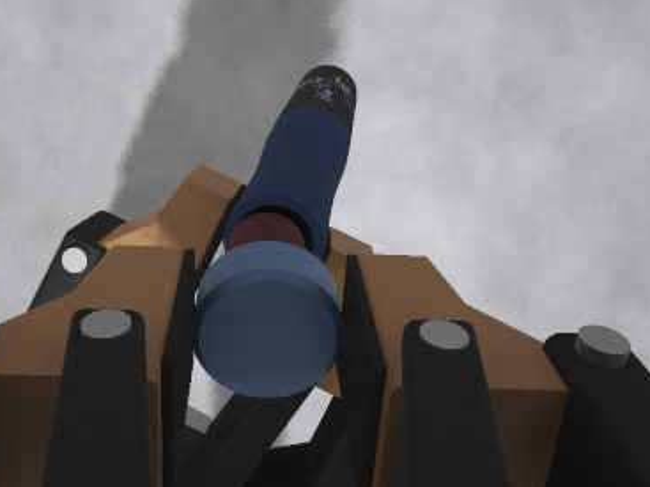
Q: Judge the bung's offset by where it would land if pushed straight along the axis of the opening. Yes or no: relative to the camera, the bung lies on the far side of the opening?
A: No

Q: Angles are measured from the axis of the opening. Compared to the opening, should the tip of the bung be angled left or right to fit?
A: Right.

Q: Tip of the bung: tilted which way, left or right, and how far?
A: 10° to the left
